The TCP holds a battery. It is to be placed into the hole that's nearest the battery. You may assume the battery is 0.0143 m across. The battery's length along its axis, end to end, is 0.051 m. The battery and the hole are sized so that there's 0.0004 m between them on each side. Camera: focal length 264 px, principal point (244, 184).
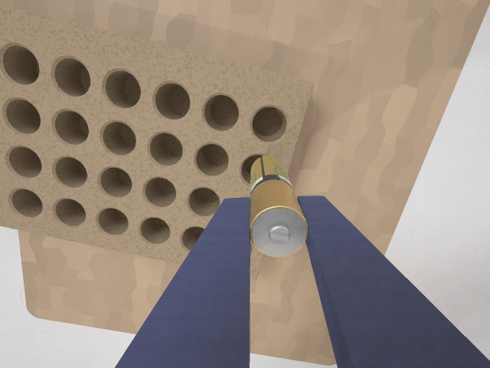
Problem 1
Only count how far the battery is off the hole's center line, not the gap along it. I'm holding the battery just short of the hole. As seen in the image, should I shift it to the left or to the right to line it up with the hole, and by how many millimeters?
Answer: To the left, 4.3 mm
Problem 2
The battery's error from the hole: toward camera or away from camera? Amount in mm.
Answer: Toward camera, 2.3 mm.
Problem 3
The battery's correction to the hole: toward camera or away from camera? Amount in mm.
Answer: Away from camera, 2.3 mm.
